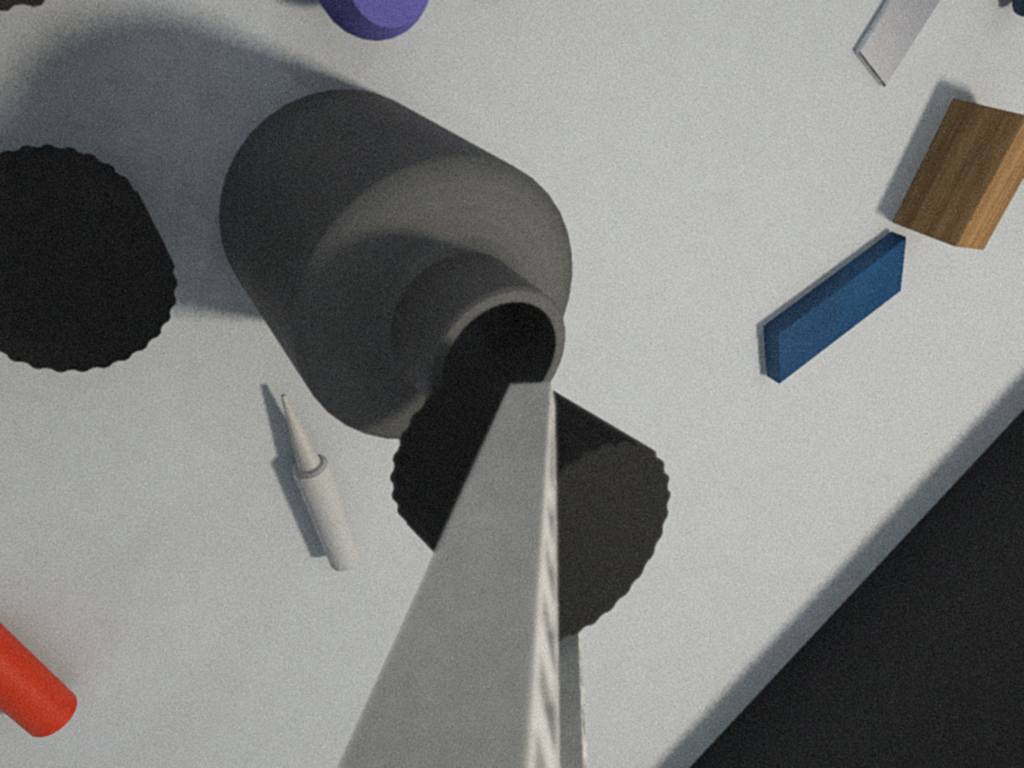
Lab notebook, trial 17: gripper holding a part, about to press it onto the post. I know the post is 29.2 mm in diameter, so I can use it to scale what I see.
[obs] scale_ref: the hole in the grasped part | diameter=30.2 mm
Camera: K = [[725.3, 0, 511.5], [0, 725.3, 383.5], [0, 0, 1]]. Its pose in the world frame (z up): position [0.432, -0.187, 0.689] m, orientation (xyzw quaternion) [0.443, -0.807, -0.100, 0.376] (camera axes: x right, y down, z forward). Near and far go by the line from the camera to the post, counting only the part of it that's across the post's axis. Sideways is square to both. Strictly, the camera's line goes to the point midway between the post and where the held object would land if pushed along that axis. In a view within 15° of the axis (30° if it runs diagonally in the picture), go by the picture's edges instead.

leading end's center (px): [475, 454]
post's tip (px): [501, 361]
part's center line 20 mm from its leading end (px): [543, 508]
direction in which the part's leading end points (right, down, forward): [-0.59, -0.37, 0.72]
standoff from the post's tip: 5 mm
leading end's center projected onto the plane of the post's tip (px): [462, 439]

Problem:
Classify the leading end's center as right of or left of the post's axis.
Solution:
left

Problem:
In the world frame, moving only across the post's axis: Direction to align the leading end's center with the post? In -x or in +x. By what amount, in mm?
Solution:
10 mm +x

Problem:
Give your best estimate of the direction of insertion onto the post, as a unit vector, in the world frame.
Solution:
[0.00, 0.00, -1.00]

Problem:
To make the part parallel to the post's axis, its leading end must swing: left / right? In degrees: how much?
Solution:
8 degrees right

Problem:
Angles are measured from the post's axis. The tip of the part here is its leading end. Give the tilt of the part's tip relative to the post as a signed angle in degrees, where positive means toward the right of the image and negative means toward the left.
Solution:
-8°

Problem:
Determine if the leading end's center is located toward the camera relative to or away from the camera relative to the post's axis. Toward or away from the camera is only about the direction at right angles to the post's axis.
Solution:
away

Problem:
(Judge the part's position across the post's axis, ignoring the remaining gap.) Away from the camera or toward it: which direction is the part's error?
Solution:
Away from the camera.

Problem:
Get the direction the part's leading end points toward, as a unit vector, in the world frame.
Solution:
[-0.07, 0.13, -0.99]

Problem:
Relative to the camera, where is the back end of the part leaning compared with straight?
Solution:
Toward the camera

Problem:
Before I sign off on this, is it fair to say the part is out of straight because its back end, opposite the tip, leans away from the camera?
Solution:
No

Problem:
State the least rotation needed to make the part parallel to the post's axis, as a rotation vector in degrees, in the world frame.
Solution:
[-7, -4, 0]
